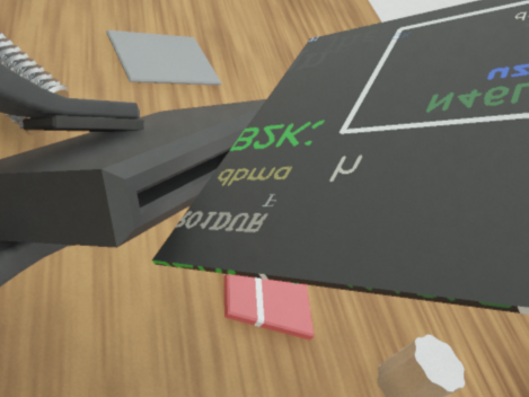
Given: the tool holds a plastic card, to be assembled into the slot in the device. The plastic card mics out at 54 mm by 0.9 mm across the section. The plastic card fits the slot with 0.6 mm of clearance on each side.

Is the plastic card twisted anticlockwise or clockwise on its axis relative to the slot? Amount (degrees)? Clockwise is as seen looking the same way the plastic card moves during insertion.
27.2° anticlockwise
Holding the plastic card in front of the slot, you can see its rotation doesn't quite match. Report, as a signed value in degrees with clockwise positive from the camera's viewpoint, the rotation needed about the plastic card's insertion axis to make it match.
+27.2 degrees
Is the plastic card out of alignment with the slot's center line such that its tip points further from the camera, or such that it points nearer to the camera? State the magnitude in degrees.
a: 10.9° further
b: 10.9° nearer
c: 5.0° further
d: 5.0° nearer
a
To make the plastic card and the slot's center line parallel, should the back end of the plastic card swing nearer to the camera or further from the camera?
further
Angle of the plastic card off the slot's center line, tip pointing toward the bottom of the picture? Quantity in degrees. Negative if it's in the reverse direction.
0.7
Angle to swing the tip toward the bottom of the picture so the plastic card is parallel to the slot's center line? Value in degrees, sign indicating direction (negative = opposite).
-0.7
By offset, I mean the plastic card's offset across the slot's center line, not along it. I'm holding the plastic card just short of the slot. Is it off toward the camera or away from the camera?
It's off toward the camera.
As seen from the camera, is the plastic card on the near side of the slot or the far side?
near
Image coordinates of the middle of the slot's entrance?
(233, 155)
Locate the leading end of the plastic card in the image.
(243, 133)
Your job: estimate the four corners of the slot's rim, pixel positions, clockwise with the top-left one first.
(141, 193), (292, 121), (293, 130), (143, 207)
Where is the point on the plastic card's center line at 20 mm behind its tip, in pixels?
(360, 122)
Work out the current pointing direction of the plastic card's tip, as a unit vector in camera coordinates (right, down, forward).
[-0.68, 0.06, 0.73]
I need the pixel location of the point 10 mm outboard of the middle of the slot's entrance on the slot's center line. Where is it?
(286, 152)
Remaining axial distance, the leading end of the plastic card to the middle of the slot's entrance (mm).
6.5 mm
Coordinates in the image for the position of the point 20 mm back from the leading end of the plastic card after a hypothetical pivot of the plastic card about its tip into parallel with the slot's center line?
(371, 123)
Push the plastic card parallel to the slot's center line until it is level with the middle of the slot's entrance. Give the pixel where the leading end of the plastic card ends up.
(208, 136)
